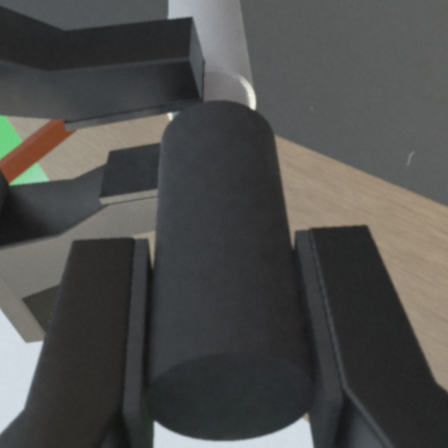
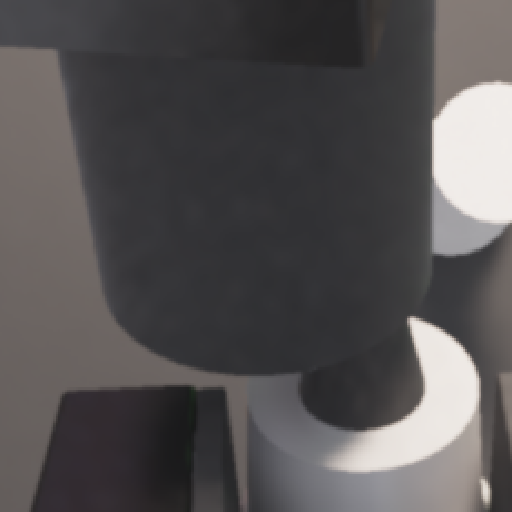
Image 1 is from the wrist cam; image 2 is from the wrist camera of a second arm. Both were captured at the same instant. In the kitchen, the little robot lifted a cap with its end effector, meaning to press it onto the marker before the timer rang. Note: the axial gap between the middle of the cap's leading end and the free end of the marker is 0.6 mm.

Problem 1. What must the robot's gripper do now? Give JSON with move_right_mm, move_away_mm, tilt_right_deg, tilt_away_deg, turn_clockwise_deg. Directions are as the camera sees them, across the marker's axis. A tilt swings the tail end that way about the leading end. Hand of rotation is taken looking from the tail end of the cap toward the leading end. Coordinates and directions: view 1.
{"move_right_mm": -0.8, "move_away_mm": 5.2, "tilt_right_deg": 1, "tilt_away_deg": 0, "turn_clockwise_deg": 0}
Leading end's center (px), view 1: (218, 146)
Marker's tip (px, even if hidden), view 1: (215, 169)
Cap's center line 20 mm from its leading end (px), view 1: (222, 237)
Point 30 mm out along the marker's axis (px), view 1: (224, 316)
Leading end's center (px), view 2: (268, 267)
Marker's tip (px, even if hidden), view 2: (359, 289)
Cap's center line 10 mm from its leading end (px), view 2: (255, 116)
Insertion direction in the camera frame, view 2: [-0.01, 0.76, 0.64]
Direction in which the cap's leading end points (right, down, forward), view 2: [0.00, 0.75, 0.66]
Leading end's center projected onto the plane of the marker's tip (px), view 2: (269, 276)
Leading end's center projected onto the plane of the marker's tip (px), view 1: (218, 144)

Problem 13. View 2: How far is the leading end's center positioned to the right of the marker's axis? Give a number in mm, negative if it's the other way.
-5.0

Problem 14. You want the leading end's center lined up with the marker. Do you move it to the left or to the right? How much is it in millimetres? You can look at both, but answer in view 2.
5.0 mm right
